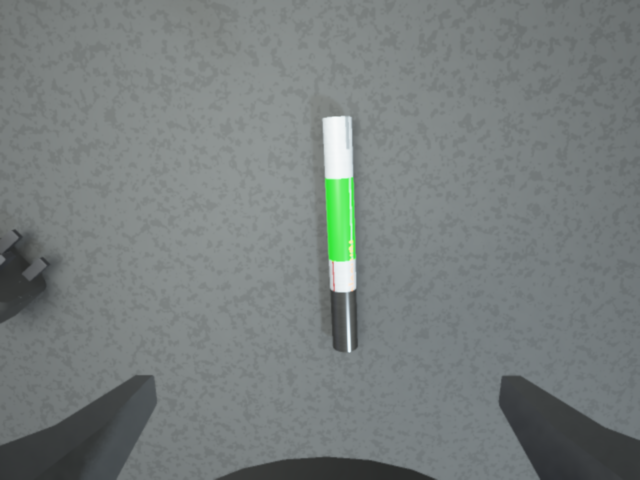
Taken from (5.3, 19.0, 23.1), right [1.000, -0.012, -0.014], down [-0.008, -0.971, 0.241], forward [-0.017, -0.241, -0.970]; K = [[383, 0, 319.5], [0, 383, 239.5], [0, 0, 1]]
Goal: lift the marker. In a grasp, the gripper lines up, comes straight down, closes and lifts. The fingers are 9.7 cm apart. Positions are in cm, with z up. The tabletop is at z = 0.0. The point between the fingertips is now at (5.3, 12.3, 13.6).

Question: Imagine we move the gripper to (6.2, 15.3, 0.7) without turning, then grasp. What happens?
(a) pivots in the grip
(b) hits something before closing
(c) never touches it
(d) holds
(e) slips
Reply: d
